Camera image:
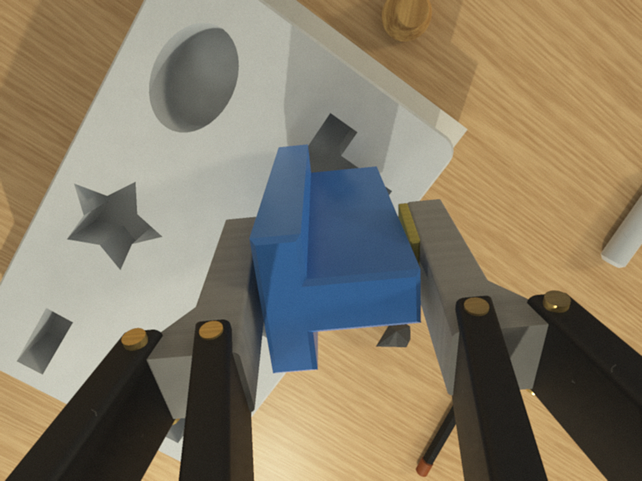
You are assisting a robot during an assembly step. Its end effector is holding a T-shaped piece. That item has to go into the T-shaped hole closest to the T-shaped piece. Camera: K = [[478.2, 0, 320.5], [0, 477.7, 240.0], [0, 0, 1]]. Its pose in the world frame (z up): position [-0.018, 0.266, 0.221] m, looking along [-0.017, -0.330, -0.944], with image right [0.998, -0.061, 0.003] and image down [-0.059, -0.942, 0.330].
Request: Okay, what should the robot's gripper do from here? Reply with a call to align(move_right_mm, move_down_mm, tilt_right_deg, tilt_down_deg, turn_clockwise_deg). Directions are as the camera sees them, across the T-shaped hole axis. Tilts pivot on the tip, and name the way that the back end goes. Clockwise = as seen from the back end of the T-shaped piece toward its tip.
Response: align(4.5, -1.5, 0, -5, 40)
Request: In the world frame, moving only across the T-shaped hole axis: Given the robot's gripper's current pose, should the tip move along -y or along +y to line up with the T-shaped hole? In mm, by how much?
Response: +y, 1.2 mm
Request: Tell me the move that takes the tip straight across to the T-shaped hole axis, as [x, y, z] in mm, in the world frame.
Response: [4.6, 1.2, 0.0]
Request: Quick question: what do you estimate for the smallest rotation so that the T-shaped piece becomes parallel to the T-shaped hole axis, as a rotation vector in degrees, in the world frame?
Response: [-5, 0, 0]
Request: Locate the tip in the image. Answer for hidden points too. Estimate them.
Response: (331, 187)
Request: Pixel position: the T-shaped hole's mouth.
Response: (342, 181)
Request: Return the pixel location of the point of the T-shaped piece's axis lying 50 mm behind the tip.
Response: (335, 241)
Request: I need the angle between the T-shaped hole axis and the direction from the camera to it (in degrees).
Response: 12.5 degrees
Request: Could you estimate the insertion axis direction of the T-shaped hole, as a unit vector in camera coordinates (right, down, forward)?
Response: [0.00, -0.33, 0.94]
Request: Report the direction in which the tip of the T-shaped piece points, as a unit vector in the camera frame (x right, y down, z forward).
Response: [-0.01, -0.41, 0.91]
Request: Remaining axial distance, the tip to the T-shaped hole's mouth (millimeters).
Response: Unclear from nearly end-on: roughly 0 to 18 mm. A look from the side would settle it.
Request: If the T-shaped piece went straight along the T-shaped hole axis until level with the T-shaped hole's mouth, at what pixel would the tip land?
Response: (330, 184)
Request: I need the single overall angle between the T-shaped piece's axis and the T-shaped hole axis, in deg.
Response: 4.8 degrees
